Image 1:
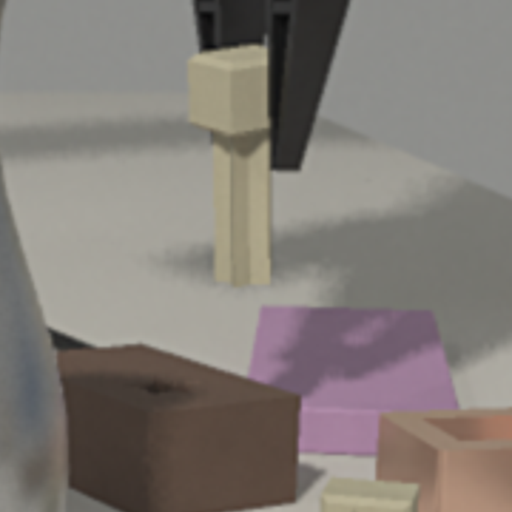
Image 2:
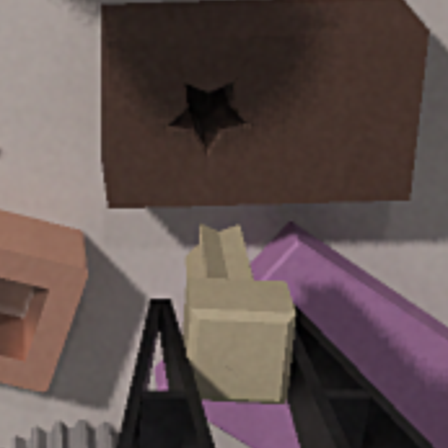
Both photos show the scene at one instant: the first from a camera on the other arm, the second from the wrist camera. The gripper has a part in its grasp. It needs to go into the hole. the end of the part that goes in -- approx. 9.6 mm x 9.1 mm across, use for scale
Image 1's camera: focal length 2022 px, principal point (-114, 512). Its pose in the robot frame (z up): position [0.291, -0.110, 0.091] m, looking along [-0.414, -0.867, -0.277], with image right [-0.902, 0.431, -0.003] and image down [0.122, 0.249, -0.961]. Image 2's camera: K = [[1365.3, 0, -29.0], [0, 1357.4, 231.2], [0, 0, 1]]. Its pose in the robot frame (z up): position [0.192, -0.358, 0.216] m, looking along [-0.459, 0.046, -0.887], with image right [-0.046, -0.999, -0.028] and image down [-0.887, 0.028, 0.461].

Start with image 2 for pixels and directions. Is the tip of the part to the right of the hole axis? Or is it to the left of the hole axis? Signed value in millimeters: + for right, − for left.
-4.6
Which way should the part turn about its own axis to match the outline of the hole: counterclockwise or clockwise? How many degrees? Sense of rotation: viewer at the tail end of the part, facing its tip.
3 deg counterclockwise
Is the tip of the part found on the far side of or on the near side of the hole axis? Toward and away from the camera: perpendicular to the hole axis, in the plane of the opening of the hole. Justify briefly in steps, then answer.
Image 2: tip at (217, 248), hole at (208, 114)
Image 1: tip at (245, 280), hole at (165, 386)
Let g be the gap along the axis, d the offset away from image 2's camera, and s the offset to the right in image 2
s ≈ -4.6 mm
In image 2 it looks 19.6 mm out along the axis: 0.4 g + 0.91 d + 0.02 s = 19.6
In image 1 it looks 17.9 mm out along the axis: 0.98 g + 0.17 d + 0.14 s = 17.9
Solving: g = 16.4 mm, d = 14.4 mm
So: far side
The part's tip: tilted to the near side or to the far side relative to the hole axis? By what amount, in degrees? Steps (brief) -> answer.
If it were straight, the part would be seen about 29° from end-on
It's seen about 22° from end-on
Its tail end leans 29 - 22 = 7° to the near side, so its tip points to the far side
So: 7 deg to the far side
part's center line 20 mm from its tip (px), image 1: (244, 161)
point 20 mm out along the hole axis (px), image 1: (169, 265)
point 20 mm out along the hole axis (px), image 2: (226, 168)
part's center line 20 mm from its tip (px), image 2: (228, 303)
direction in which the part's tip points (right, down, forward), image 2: [0.09, -0.36, 0.93]
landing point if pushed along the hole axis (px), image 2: (203, 200)
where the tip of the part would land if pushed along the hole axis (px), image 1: (241, 377)
